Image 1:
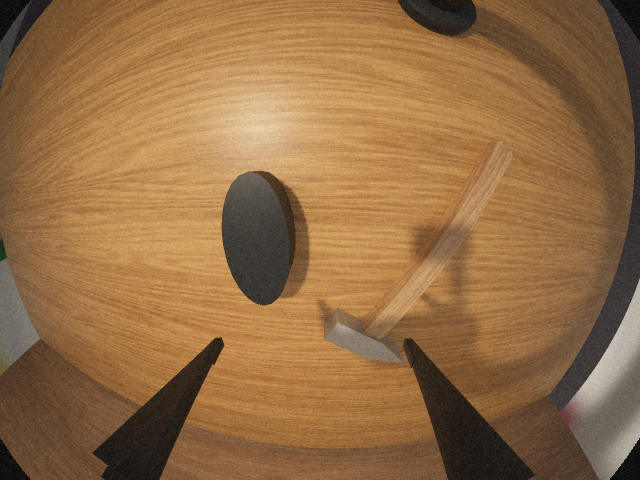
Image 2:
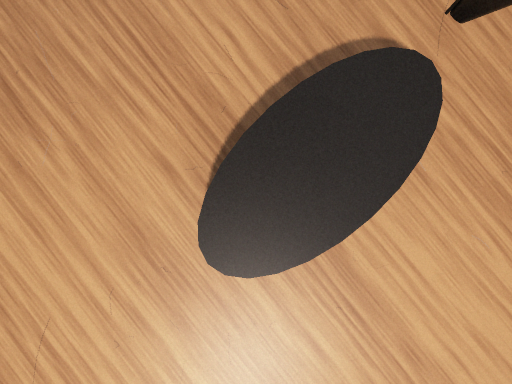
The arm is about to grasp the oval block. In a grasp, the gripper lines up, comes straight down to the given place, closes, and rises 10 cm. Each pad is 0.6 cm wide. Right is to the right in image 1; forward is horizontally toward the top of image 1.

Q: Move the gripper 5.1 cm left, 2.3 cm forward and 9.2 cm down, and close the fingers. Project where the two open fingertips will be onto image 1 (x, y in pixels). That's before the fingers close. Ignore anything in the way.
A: [207, 242] and [311, 240]

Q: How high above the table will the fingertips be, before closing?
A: 3.8 cm

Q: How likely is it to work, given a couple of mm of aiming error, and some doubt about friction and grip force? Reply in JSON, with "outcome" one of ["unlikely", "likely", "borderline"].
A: {"outcome": "borderline"}
